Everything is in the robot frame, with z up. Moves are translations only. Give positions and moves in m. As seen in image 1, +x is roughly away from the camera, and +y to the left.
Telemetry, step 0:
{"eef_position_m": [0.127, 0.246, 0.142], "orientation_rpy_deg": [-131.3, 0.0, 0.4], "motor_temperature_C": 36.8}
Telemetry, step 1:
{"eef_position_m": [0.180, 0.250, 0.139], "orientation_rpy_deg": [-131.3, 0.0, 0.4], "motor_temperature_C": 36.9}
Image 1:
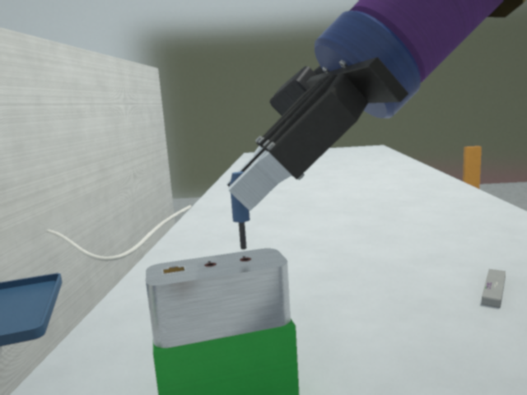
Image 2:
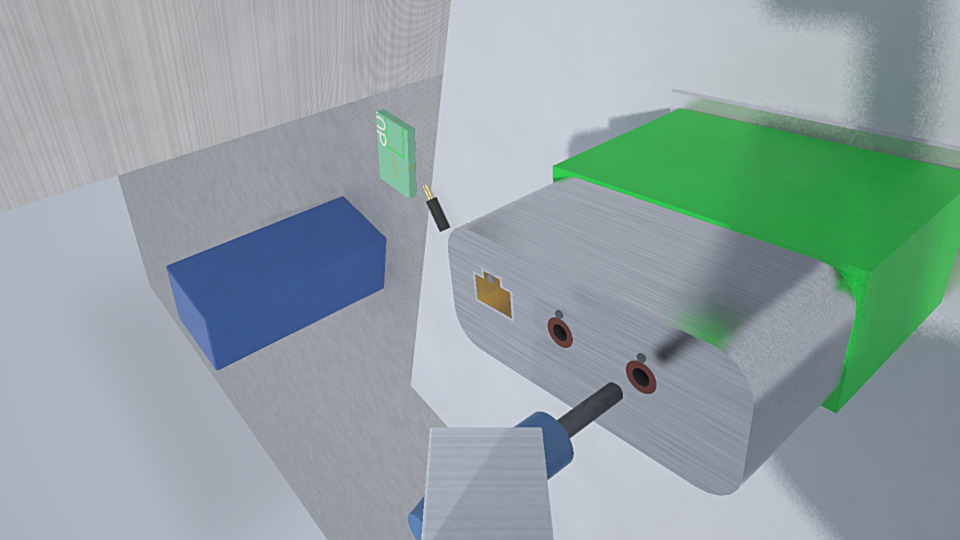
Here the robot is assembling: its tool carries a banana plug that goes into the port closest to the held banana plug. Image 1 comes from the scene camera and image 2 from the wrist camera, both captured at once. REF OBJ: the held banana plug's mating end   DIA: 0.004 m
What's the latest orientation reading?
[-131.3, 0.0, 0.4]
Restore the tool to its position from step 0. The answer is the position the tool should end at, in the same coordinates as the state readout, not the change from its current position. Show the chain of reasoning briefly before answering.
Now at [0.180, 0.250, 0.139]
Move by [-0.053, -0.004, 0.003]
x: 0.180 - 0.053 = 0.127
y: 0.250 - 0.004 = 0.246
z: 0.139 + 0.003 = 0.142
So: [0.127, 0.246, 0.142]
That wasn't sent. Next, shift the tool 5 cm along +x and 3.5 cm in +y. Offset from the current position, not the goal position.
[0.050, 0.035, 0.000]
